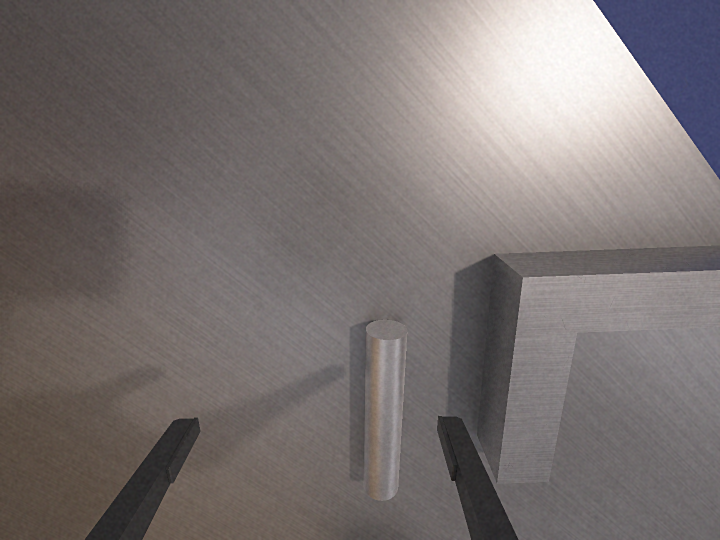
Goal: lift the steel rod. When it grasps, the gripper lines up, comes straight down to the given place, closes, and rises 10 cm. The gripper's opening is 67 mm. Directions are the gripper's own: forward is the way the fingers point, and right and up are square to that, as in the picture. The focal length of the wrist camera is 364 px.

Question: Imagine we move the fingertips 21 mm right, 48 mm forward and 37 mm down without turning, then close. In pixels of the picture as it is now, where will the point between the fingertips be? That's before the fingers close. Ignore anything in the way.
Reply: (380, 410)

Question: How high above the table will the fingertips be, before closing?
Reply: 5 mm

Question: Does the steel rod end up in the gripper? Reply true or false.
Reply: true

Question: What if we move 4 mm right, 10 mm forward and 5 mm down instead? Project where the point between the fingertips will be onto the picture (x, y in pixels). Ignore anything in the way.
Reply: (335, 412)

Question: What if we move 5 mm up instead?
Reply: (318, 408)

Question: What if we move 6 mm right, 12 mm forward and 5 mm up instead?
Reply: (340, 379)

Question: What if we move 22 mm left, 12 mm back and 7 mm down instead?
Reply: (231, 481)
